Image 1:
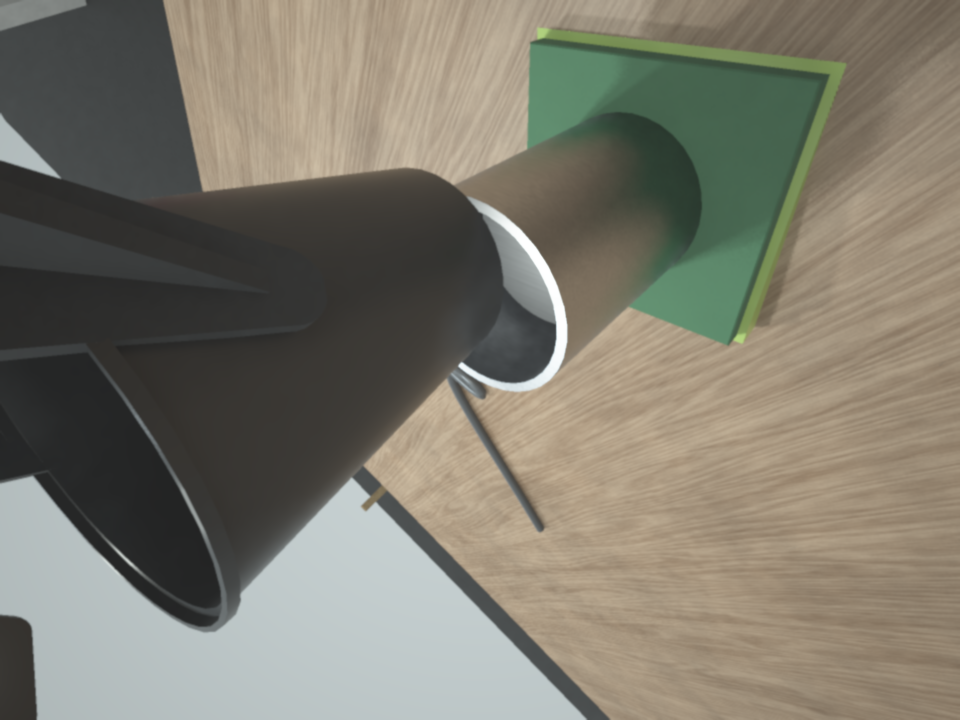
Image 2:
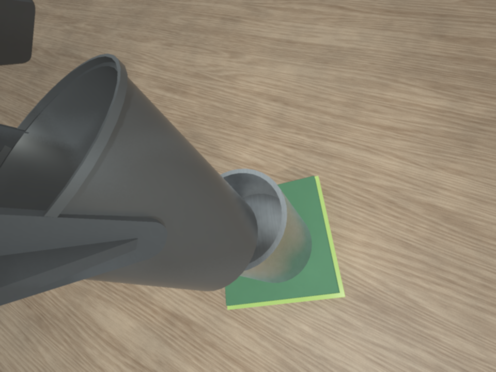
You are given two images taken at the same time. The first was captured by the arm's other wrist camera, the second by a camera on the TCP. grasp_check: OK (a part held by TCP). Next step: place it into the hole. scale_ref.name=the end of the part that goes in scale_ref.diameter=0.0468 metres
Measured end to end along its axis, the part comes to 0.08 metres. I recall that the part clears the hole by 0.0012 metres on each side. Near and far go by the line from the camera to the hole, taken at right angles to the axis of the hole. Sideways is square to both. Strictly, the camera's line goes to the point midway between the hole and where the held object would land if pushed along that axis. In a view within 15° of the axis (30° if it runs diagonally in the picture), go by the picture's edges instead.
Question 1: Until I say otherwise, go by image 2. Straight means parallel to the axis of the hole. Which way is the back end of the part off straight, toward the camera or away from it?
Away from the camera, by 12°.
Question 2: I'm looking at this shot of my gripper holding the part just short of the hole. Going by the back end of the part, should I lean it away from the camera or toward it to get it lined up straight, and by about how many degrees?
Toward the camera, 12°
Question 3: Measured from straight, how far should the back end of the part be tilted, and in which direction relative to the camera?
12°, toward the camera
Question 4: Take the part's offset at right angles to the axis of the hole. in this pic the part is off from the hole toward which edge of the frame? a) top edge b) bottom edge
b
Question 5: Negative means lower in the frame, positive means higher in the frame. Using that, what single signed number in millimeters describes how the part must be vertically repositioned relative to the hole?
+14 mm
